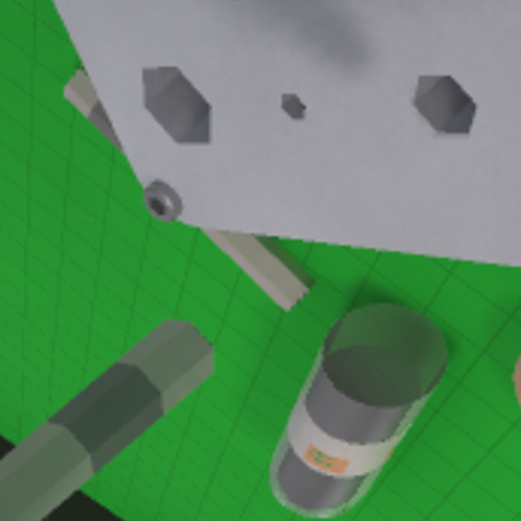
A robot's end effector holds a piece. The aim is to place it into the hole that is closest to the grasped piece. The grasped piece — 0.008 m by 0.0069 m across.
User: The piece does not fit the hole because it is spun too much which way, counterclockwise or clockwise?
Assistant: counterclockwise
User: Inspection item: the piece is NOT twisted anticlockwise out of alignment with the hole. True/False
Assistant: False
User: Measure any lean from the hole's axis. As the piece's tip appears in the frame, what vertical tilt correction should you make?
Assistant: Tip tilted up
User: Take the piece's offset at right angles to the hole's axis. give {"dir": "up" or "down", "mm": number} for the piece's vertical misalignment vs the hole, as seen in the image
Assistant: {"dir": "down", "mm": 0.7}
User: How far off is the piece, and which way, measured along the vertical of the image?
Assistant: 0.7 mm toward the bottom
